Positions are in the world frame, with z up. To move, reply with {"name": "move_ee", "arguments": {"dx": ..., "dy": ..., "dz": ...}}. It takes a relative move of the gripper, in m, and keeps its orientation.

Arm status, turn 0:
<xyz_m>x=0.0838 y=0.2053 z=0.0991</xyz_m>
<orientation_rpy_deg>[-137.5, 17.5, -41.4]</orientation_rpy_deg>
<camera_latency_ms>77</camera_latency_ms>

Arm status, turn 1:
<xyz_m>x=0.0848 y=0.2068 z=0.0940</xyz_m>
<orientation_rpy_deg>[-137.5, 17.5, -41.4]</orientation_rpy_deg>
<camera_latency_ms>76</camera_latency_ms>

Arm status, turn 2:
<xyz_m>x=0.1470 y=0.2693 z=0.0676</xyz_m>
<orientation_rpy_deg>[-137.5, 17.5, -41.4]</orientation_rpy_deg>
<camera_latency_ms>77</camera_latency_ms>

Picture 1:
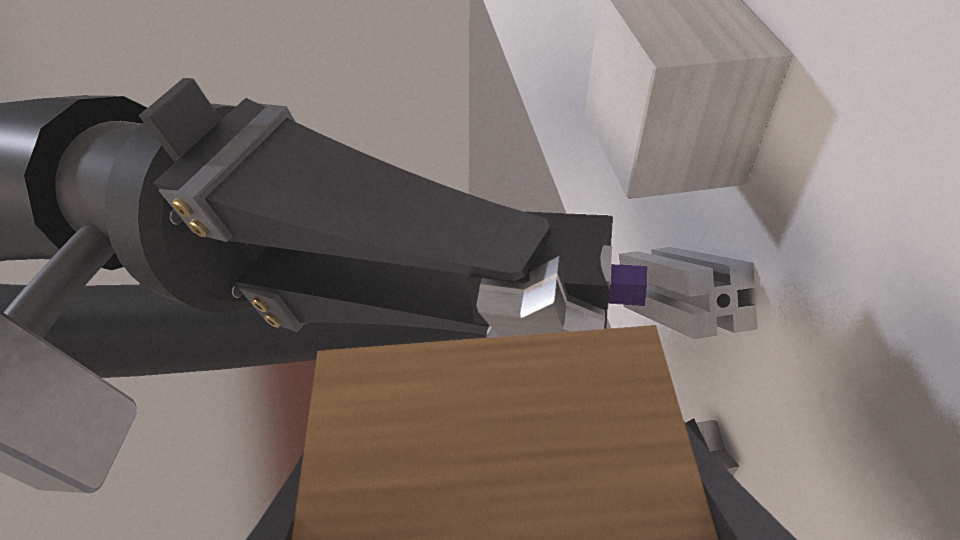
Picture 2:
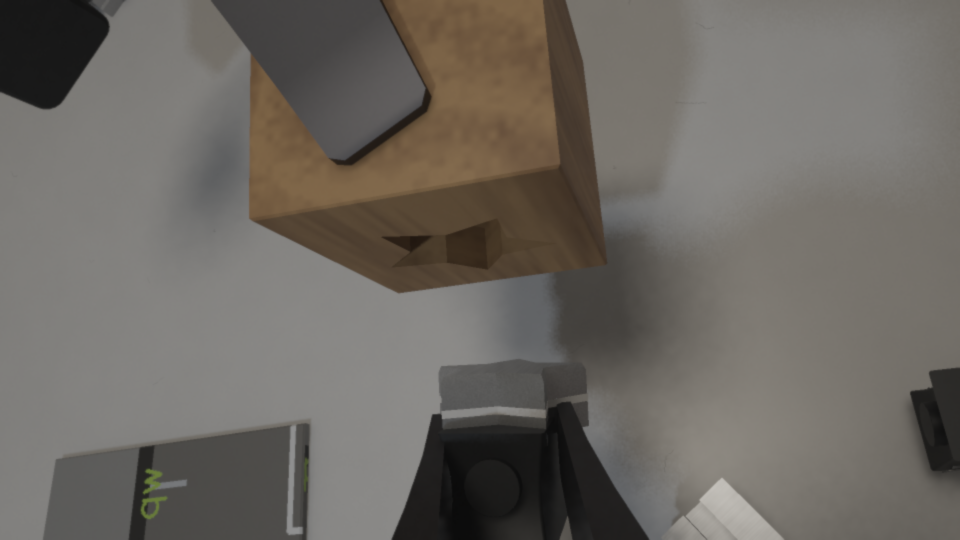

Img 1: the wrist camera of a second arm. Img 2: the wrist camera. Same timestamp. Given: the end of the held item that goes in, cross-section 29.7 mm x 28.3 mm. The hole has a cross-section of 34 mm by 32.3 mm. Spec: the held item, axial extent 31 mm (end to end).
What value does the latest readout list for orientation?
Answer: [-137.5, 17.5, -41.4]
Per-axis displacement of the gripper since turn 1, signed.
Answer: x=0.0622 y=0.0625 z=-0.0264
